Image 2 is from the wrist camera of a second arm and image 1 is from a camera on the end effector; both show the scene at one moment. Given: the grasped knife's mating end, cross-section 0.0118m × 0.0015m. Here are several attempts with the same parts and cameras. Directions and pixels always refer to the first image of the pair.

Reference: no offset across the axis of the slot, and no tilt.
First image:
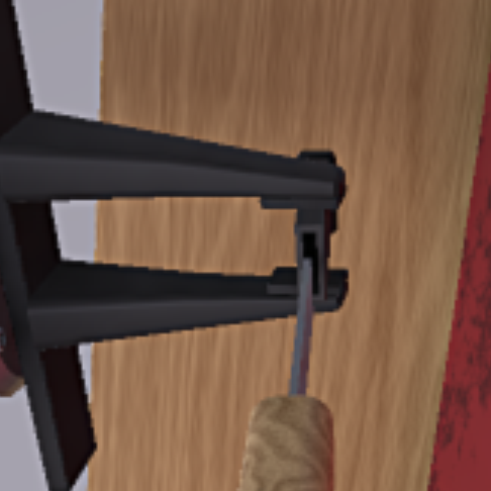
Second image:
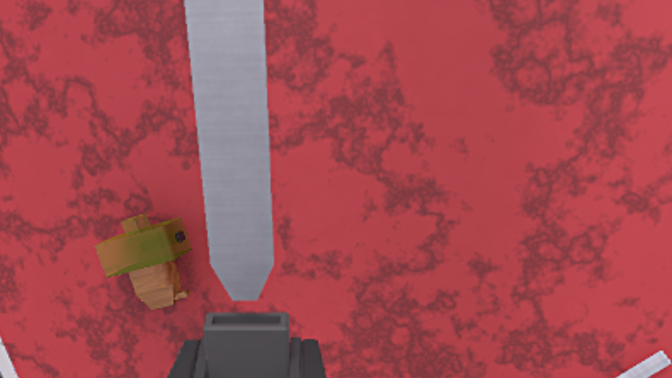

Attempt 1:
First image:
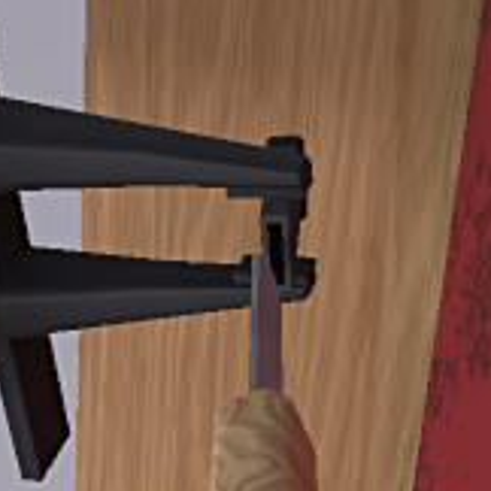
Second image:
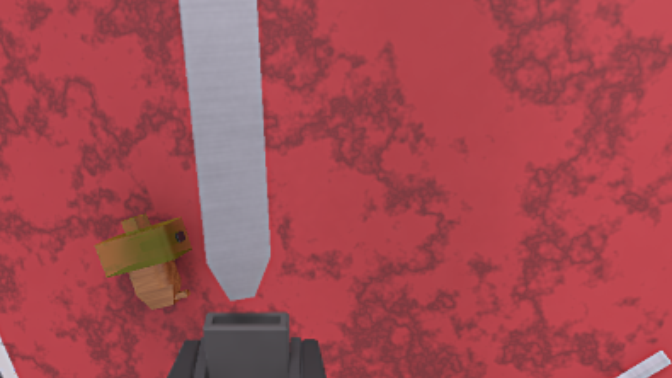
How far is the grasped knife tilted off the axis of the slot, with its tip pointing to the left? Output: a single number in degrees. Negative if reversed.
3
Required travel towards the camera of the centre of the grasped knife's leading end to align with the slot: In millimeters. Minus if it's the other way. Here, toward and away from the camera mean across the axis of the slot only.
0.0
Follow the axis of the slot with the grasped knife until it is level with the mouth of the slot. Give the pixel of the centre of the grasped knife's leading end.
(269, 253)

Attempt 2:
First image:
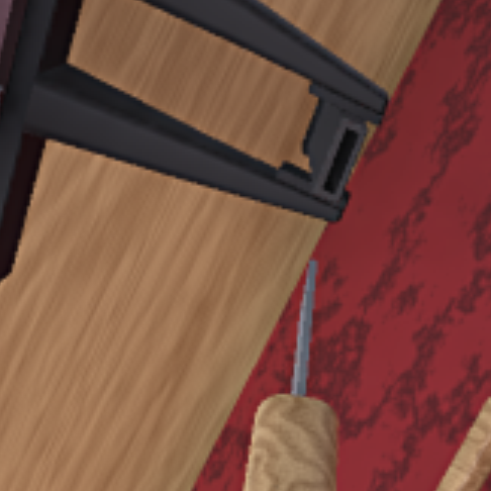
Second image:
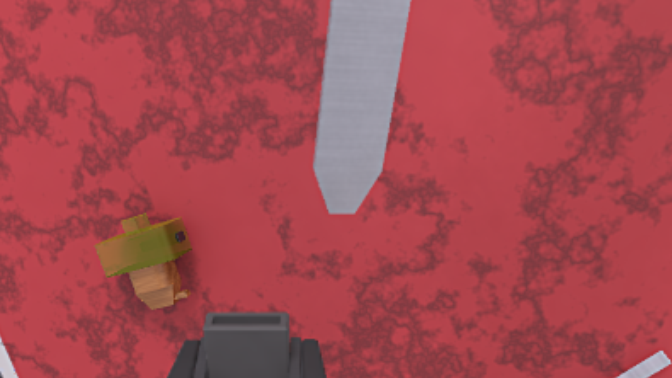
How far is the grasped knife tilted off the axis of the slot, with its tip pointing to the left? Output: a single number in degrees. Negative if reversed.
-4
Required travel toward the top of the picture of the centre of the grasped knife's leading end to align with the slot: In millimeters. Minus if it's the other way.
16.7
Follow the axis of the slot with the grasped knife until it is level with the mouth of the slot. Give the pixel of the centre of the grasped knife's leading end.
(306, 241)

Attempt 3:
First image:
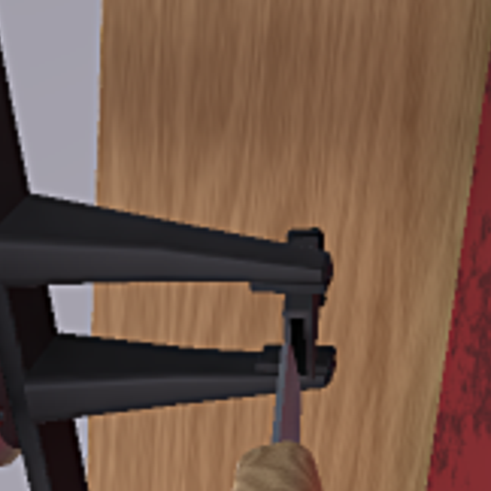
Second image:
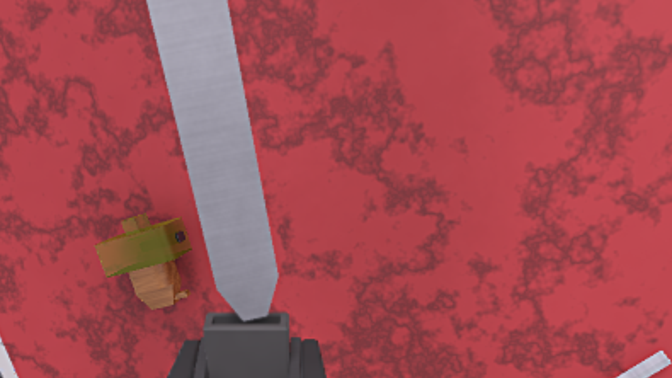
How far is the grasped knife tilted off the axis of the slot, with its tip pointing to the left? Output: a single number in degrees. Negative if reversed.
1
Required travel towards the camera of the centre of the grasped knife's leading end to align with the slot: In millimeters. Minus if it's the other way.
2.1
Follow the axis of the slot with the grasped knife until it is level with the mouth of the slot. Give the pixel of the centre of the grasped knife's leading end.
(293, 355)

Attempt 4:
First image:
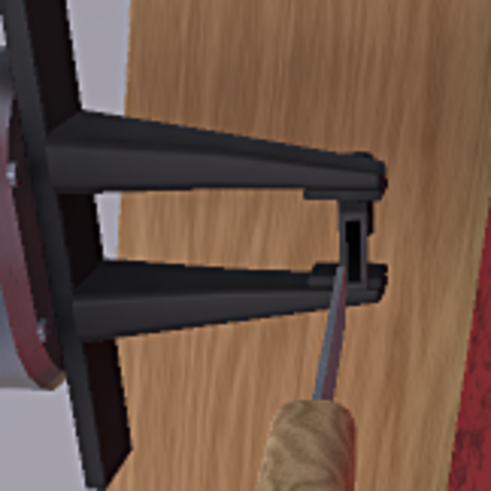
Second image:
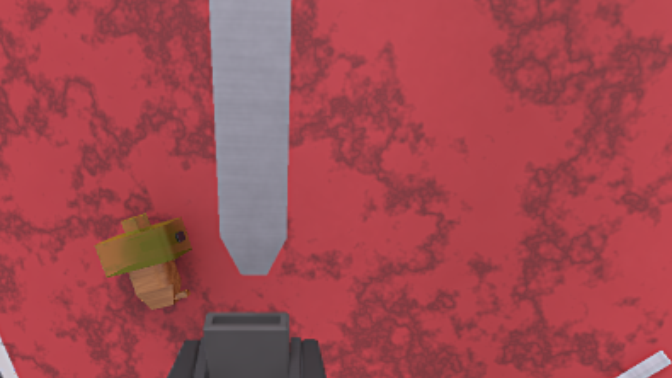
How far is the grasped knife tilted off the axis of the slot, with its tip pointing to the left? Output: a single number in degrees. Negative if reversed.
-3
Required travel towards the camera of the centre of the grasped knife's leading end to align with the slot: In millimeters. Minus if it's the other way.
2.4
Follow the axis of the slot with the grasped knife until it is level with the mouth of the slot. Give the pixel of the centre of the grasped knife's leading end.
(345, 263)

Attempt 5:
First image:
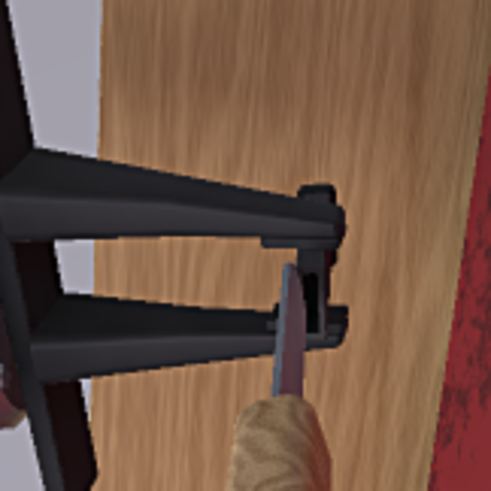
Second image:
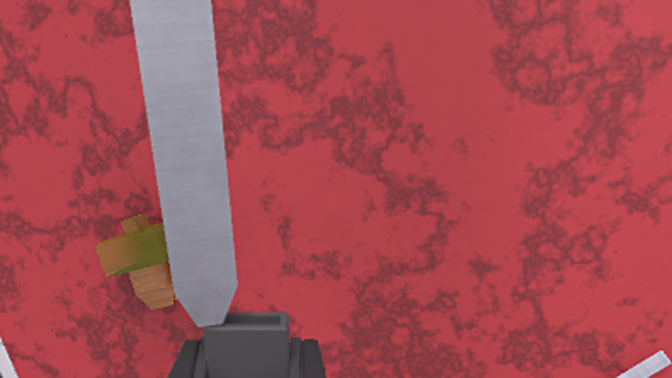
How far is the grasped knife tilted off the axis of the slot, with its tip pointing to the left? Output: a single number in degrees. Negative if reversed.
1
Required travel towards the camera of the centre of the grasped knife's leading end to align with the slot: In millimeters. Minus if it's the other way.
-6.3
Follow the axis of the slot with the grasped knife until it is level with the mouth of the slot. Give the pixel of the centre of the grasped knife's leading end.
(296, 273)
